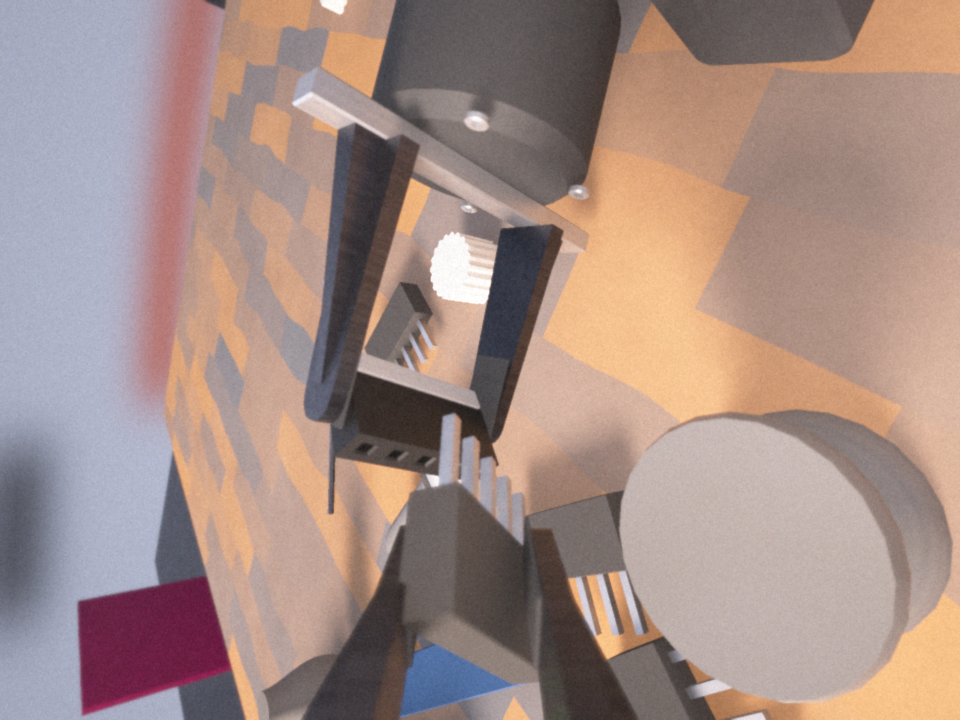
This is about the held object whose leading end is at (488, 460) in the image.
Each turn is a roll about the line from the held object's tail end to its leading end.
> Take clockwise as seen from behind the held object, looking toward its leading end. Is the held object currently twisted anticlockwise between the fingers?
yes

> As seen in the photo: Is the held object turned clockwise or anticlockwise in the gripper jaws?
anticlockwise

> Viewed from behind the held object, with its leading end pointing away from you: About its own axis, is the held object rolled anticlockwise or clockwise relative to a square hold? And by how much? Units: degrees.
26.1° anticlockwise
